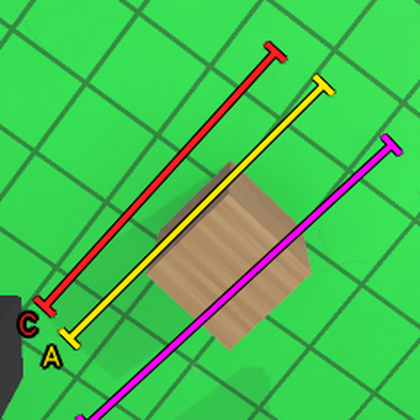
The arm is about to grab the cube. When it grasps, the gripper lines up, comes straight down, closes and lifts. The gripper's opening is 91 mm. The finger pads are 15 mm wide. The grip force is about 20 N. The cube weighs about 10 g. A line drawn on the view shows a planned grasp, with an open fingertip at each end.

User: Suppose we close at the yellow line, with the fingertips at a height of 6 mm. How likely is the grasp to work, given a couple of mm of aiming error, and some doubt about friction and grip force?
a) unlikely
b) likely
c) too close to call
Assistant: b
